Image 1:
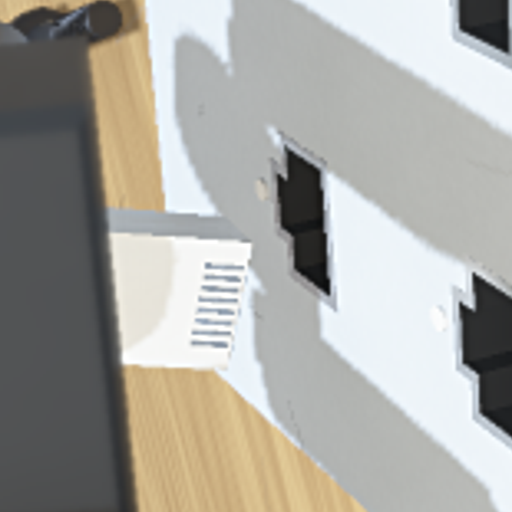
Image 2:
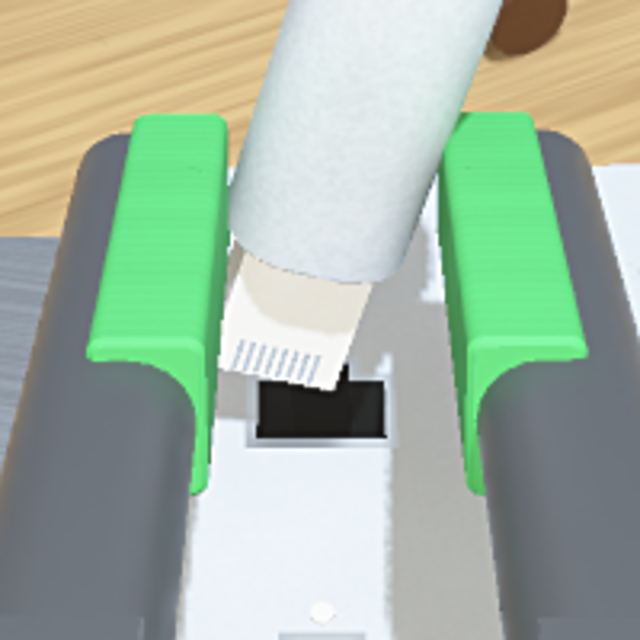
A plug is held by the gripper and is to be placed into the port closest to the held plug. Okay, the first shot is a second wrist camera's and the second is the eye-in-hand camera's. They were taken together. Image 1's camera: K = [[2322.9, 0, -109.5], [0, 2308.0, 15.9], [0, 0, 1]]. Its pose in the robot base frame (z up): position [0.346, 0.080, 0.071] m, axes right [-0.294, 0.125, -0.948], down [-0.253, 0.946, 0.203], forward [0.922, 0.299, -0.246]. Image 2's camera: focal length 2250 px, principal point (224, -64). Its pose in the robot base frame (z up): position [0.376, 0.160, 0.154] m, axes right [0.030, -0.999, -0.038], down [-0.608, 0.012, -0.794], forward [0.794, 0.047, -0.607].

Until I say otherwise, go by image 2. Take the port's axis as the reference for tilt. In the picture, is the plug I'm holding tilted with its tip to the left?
Yes
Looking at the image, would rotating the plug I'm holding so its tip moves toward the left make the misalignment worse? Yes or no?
Yes
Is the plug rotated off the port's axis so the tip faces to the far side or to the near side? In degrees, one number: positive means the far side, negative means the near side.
-5
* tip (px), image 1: (228, 292)
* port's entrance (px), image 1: (308, 220)
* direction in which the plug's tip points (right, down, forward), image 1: [0.97, 0.09, 0.23]
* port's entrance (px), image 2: (321, 409)
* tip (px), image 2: (269, 354)
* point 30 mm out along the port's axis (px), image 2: (316, 175)
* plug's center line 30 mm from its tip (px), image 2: (360, 95)
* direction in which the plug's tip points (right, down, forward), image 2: [-0.24, 0.82, 0.52]
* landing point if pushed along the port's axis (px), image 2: (272, 414)
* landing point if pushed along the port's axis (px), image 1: (314, 271)
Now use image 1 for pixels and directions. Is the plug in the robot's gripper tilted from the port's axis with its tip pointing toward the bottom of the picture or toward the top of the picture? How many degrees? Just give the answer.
down, 17 degrees
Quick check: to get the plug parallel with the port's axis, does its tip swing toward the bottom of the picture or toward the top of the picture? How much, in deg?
up, 17 degrees
